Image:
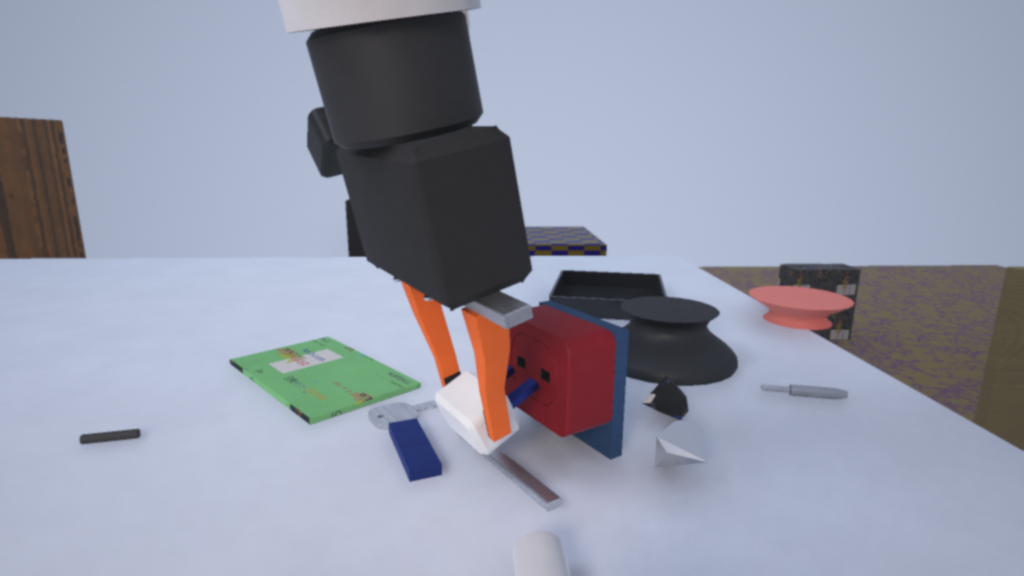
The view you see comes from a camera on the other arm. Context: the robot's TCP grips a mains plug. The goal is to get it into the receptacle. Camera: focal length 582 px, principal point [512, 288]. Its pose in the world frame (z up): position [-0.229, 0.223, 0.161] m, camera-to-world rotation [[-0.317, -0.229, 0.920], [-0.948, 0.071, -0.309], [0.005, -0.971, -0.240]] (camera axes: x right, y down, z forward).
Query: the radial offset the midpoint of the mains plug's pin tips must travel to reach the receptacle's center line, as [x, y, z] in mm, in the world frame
[-0.7, -0.2, 2.4]

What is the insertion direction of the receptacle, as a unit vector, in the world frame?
[0.25, -0.97, 0.00]

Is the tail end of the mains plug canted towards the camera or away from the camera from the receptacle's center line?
away

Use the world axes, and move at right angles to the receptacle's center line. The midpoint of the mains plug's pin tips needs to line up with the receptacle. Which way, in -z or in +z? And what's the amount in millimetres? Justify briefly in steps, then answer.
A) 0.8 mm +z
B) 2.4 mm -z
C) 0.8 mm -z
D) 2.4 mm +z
Move down in the image ≈ -1.8 mm, along [-0.43, -0.11, -0.90]
Move away from the camera ≈ -1.7 mm, along [0.87, 0.22, -0.44]
z: -1.8 × -0.9 + -1.7 × -0.44 = 2.4 mm
=> D

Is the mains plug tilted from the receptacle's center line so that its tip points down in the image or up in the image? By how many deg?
23° up

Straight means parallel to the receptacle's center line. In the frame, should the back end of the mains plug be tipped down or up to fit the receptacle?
up

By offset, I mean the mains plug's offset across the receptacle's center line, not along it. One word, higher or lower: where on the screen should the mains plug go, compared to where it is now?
higher

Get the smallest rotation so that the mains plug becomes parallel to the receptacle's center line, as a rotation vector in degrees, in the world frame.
[25, 6, 0]

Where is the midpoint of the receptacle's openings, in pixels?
[532, 368]

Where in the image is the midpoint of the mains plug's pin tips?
[522, 374]

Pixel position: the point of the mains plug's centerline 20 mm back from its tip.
[493, 398]

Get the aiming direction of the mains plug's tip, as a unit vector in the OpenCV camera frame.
[0.76, -0.53, 0.37]

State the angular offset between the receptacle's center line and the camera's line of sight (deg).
58

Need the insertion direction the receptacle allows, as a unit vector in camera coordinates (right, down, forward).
[0.84, -0.13, 0.53]

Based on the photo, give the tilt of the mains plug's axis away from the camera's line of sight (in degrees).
73

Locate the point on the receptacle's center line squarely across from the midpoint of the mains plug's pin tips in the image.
[523, 370]

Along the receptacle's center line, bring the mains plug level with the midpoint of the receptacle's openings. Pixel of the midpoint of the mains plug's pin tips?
[532, 372]
